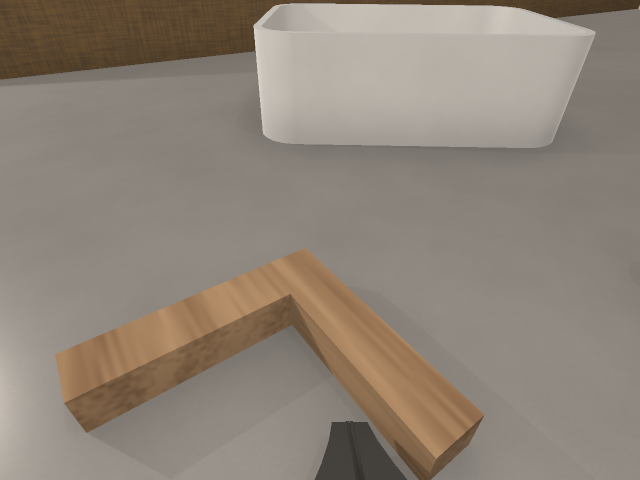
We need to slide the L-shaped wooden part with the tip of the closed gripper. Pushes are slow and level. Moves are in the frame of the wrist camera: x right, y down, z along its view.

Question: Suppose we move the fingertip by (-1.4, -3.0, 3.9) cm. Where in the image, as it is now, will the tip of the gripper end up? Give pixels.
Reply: (306, 310)

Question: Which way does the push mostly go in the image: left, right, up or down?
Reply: up

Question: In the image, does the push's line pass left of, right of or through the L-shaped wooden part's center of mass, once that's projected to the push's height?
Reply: Right of it

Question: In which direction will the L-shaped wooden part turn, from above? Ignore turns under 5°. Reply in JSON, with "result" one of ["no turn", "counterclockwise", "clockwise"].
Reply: {"result": "counterclockwise"}

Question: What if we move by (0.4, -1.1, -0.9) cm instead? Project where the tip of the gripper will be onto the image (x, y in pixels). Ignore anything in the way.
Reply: (366, 415)

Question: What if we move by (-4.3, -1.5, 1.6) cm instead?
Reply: (219, 367)

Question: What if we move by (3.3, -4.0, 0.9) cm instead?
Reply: (450, 297)

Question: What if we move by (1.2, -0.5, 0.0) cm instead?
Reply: (389, 421)
